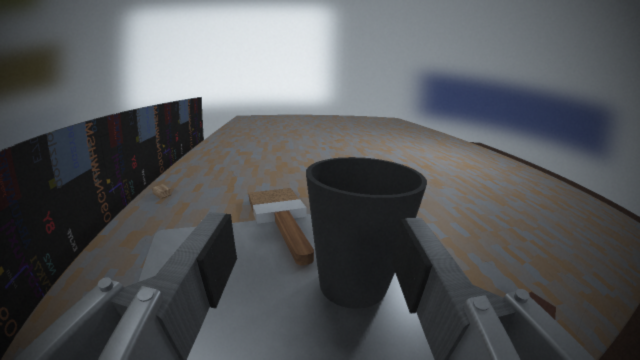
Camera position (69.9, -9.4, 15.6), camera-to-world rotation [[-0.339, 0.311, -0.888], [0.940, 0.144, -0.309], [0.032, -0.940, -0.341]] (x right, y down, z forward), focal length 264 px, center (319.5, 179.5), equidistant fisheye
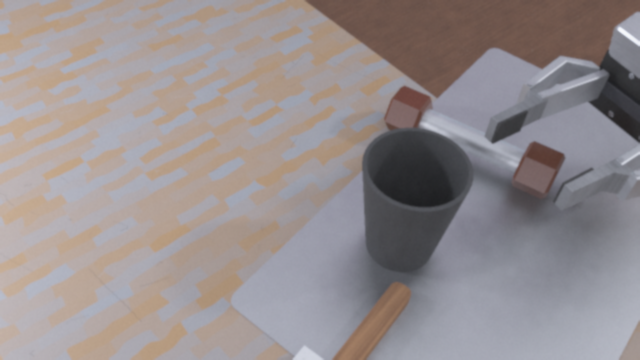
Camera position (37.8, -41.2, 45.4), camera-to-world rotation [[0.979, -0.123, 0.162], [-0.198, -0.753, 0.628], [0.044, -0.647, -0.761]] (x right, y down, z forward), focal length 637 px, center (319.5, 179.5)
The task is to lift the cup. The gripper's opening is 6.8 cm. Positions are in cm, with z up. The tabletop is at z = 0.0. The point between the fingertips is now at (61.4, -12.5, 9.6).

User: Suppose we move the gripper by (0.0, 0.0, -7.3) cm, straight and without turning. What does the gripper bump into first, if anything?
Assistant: The dumbbell
